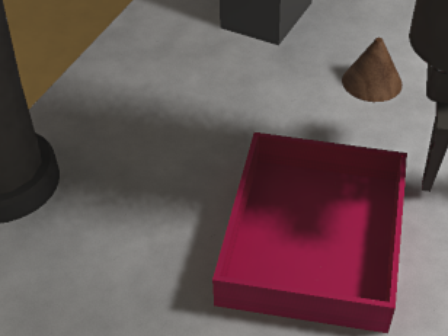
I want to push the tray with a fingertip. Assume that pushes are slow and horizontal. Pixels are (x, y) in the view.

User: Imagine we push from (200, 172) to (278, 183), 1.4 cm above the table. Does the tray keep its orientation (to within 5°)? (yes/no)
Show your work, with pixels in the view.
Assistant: In the view, it goes mostly right.
The center of mass is at (315, 230). Projected to the push's height, it's at (316, 225).
The push's line passes above the center of mass.
Pushing right, above the center of mass, turns it clockwise.
Answer: no
